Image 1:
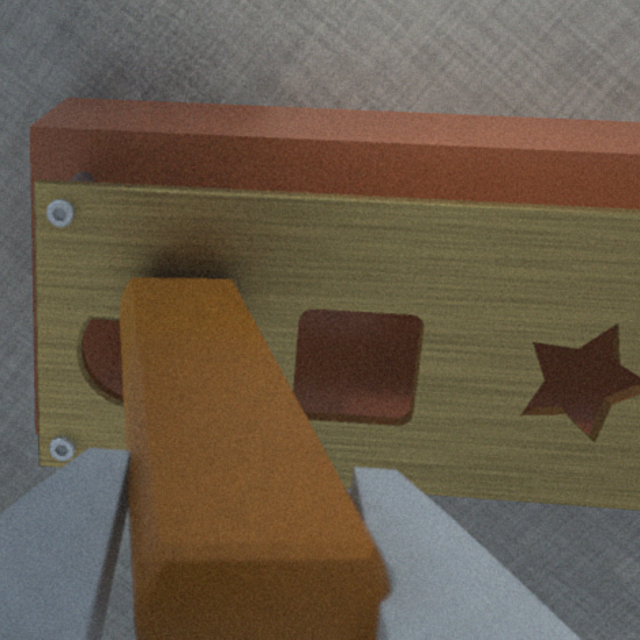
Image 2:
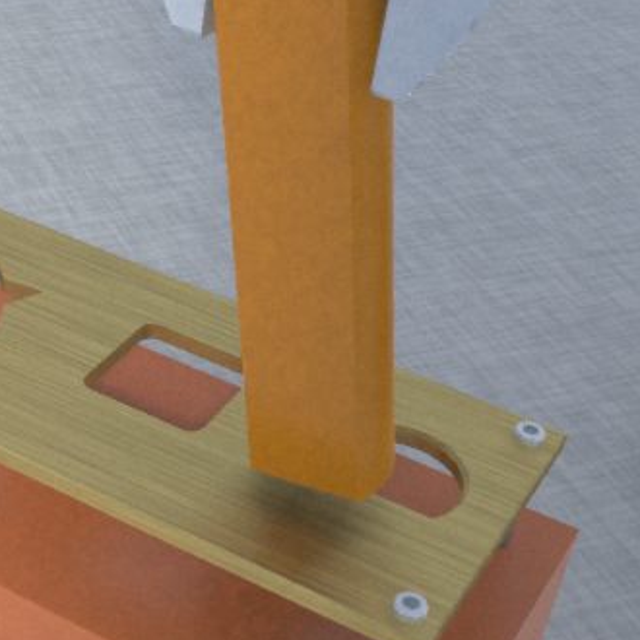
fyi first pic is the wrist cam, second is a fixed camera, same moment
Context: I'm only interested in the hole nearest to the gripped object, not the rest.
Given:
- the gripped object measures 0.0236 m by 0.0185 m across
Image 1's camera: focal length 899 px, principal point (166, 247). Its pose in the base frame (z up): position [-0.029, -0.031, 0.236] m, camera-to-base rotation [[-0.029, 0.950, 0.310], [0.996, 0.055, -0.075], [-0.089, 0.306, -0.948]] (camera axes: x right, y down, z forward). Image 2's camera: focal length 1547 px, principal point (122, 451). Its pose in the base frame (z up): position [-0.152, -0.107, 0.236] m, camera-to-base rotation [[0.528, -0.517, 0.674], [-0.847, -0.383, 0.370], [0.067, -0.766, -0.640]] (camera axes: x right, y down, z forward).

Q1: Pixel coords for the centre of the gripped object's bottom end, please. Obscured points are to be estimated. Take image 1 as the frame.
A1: (179, 310)
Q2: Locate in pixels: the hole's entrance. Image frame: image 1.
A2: (137, 354)
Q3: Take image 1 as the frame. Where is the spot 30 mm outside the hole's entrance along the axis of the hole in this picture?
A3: (117, 426)
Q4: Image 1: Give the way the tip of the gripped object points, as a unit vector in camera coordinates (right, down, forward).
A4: [-0.06, -0.21, 0.97]
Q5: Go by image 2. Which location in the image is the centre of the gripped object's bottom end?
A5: (322, 465)
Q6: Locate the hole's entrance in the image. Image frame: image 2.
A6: (394, 470)
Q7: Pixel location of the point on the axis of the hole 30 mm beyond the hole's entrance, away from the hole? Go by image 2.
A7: (429, 326)
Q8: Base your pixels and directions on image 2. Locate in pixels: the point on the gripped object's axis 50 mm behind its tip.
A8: (311, 204)
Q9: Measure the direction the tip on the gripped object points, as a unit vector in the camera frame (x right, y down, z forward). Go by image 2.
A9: [0.11, 0.76, 0.64]
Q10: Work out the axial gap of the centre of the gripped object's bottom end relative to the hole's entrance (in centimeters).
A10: 0.53 cm
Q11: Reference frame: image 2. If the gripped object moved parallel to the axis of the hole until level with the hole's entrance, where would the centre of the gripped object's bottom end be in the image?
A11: (317, 489)
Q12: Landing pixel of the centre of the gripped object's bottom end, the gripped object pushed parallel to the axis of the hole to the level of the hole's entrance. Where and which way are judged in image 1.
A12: (181, 300)
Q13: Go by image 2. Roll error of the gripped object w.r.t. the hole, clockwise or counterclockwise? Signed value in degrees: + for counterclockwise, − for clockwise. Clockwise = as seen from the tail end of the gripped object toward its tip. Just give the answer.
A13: 0.0
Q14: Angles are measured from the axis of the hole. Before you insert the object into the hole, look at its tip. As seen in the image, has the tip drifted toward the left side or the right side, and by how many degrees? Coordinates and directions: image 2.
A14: The right side, 9.9 degrees
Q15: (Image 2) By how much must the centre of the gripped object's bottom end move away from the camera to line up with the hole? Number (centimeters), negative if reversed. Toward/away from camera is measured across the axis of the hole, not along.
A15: 0.92
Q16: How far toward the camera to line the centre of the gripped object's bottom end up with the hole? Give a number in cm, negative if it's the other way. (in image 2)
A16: -0.92
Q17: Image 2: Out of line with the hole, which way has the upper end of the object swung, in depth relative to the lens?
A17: Toward the lens
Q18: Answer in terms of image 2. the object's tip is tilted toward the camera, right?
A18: no
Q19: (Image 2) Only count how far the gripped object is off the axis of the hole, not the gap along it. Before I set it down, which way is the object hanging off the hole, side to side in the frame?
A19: Left
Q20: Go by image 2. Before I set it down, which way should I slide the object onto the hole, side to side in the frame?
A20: Right
